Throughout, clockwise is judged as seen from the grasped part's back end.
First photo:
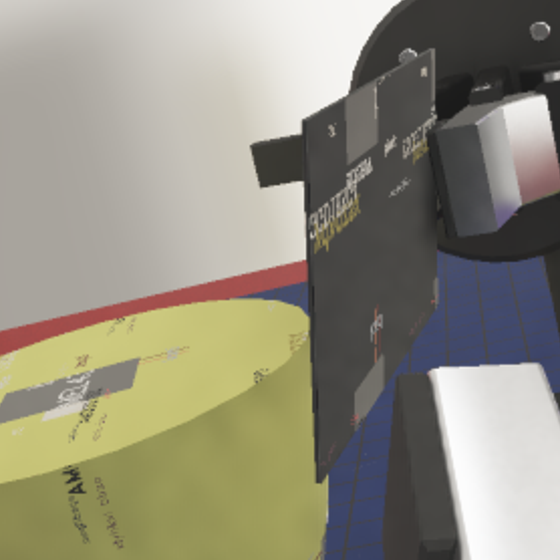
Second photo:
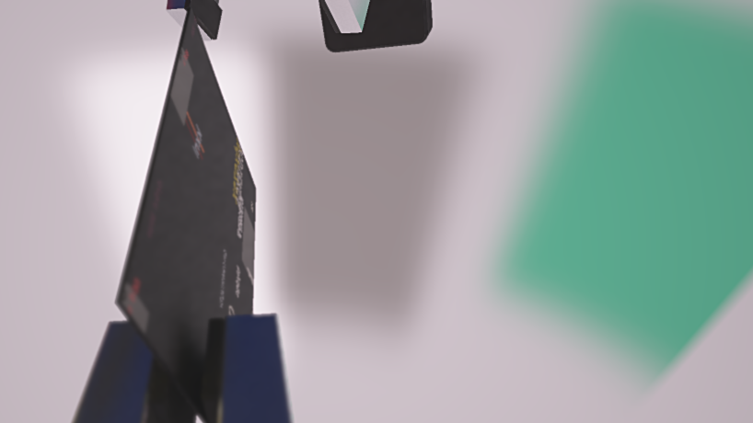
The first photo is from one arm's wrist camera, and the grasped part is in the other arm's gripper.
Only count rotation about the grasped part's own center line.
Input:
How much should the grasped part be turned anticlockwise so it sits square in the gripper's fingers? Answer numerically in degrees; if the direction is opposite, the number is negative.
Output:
-11
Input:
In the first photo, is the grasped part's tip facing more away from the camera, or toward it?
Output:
toward
